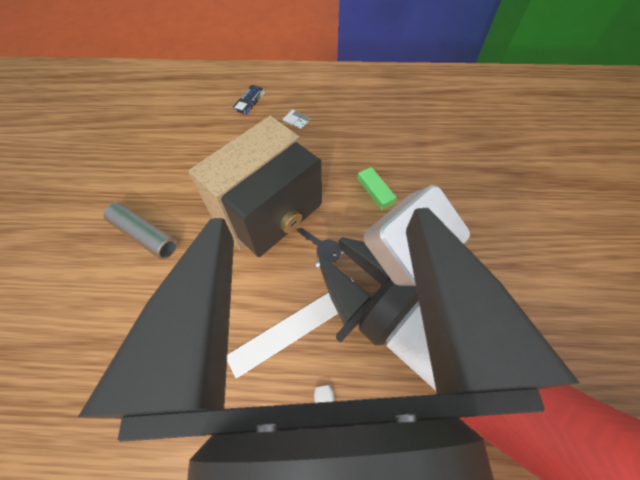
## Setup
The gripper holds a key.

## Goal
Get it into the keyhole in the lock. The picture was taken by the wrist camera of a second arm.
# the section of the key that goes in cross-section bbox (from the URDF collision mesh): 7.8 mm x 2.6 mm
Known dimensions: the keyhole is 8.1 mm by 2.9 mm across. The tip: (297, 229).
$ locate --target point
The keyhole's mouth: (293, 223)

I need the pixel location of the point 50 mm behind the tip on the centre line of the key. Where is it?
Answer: (336, 256)
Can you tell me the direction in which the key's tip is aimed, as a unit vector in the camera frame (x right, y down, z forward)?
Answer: [-0.79, -0.53, 0.31]
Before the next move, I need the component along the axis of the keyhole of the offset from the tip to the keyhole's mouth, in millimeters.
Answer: 4.4 mm
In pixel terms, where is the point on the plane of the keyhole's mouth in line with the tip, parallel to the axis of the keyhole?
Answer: (294, 226)
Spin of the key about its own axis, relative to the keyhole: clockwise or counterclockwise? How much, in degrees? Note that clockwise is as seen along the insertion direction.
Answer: Unclear from this view: somewhere between 24 deg clockwise and 37 deg counterclockwise. I'd look again from closer, or from another side.
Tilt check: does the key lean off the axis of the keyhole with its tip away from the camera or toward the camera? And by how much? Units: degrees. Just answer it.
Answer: Toward, 2 deg
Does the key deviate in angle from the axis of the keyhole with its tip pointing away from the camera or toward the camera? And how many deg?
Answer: Toward, 2 deg
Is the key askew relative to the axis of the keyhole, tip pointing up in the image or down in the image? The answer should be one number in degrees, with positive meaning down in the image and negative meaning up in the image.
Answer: 6
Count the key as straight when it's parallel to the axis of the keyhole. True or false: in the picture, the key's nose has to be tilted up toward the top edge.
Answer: True
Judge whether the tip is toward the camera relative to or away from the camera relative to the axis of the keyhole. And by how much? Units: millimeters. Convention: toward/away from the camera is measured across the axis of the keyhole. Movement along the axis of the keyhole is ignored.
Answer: Can't tell exactly from this view: somewhere between 1.0 mm away and 11.0 mm away. I'd look again from closer, or from another side.
